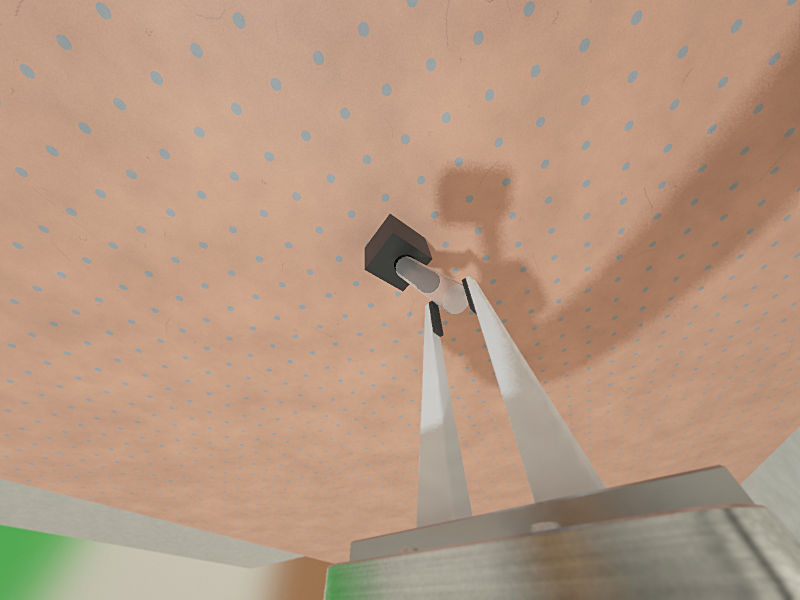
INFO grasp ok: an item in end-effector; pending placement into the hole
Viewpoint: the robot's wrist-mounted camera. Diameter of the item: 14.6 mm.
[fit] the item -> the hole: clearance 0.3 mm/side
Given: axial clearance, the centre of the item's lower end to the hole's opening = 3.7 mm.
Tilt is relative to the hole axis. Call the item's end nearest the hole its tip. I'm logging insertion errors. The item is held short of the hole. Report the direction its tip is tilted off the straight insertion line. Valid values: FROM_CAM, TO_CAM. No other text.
FROM_CAM
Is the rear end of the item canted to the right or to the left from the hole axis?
right
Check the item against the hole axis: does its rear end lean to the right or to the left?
right
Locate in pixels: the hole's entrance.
(405, 264)
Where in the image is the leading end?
(405, 267)
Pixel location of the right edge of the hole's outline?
(416, 262)
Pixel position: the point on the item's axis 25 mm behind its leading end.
(421, 276)
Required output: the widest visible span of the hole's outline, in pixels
23
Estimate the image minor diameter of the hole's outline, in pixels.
19
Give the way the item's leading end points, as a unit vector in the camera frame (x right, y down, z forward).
[-0.34, -0.33, 0.88]
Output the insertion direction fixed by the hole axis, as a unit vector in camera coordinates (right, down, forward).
[-0.09, -0.62, 0.78]
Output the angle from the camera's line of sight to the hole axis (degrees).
32
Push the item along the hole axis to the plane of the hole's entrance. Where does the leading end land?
(405, 264)
